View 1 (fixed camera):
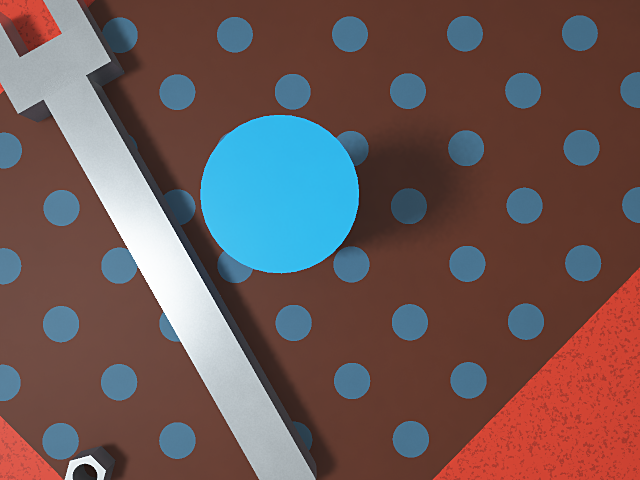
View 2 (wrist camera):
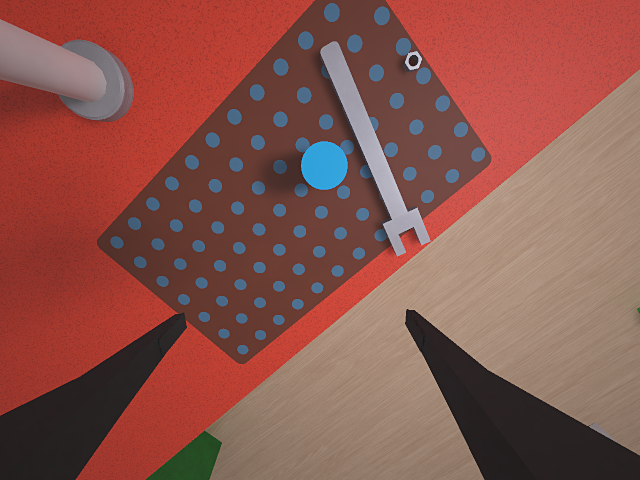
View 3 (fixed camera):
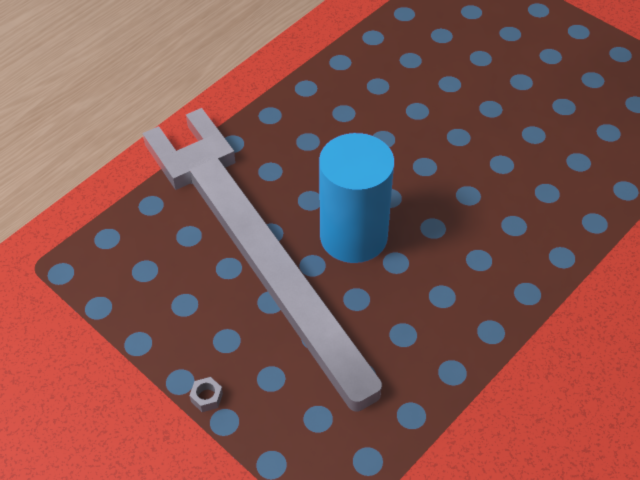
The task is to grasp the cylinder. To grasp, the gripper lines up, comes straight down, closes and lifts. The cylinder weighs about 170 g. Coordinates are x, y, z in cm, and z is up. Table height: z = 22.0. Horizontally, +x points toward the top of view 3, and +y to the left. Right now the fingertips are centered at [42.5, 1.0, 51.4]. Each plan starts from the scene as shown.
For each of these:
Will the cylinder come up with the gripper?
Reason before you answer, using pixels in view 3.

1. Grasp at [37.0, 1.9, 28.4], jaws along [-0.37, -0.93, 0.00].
Open fingertips: [300, 155] and [419, 191]
Their height above the table: 6.4 cm
Way in: clear.
The fingers overlap it by 2.3 cm from their tips.
Width at the pads: 5.0 cm
Once gripped, the pads press on it about 10° from head-on.
Weight: about 170 g
Center of mass: [355, 199], 0.8 cm horizontally from the middle of where it's gripped
The pads can hold that.
Answer: Yes.

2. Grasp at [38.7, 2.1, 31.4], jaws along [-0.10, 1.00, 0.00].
Open fingertips: [292, 132] and [421, 122]
Their height above the table: 9.4 cm
Way in: clear.
Between the pads: nothing. They close 0.7 cm short of it.
Answer: No.

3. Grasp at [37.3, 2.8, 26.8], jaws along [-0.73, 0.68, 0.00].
Open fingertips: [303, 221] and [387, 151]
Their height above the table: 4.8 cm
Way in: clear.
The fingers overlap it by 3.9 cm from their tips.
Width at the pads: 4.8 cm
Once gripped, the pads press on it about 10° from head-on.
Weight: about 170 g
Center of mass: [355, 199], 1.2 cm horizontally from the middle of where it's gripped
The pads can hold that.
Answer: Yes.

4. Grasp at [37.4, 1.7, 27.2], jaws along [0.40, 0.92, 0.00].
Open fingertips: [305, 161] and [420, 199]
Their height above the table: 5.2 cm
Way in: clear.
The fingers overlap it by 3.5 cm from their tips.
Width at the pads: 4.8 cm
Once gripped, the pads press on it about 15° from head-on.
Weight: about 170 g
Center of mass: [355, 199], 1.3 cm horizontally from the middle of where it's gripped
The pads can hold that.
Answer: Yes.

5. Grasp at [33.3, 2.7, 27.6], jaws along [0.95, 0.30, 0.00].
Open fingertips: [329, 174] and [370, 272]
Their height above the table: 5.6 cm
Way in: a finger hits the cylinder at [333, 144].
Answer: No.

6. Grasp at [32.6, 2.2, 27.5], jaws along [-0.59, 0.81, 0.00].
Open fingertips: [302, 262] and [407, 200]
Their height above the table: 5.5 cm
Way in: clear.
The fingers overlap it by 3.2 cm from their tips.
They only catch its edge, so the first finger pushes it aside.
Answer: No.
